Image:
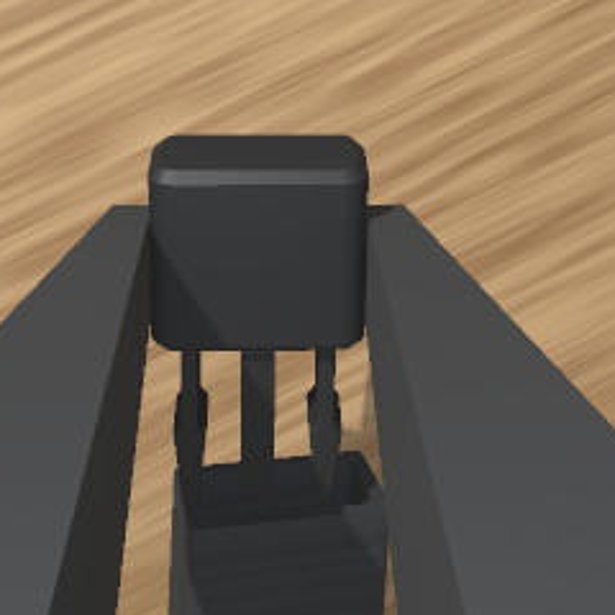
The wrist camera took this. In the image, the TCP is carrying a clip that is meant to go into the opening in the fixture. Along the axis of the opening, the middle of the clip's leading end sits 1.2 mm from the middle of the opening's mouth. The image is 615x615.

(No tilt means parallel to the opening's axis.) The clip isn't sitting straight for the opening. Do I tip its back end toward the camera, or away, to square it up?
Away

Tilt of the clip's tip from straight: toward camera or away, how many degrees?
Away, 6°

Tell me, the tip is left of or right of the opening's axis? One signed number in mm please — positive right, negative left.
-2.4

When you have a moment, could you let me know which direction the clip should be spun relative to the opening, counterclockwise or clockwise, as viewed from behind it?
Counterclockwise

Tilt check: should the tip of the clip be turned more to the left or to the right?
left

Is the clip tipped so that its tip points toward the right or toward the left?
Its tip points toward the right.
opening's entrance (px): (280, 488)
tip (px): (257, 479)
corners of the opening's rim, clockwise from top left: (187, 474), (352, 457), (376, 502), (202, 521)
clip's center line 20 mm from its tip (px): (258, 299)
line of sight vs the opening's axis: 58°
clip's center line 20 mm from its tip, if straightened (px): (267, 290)
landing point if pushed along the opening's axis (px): (257, 490)
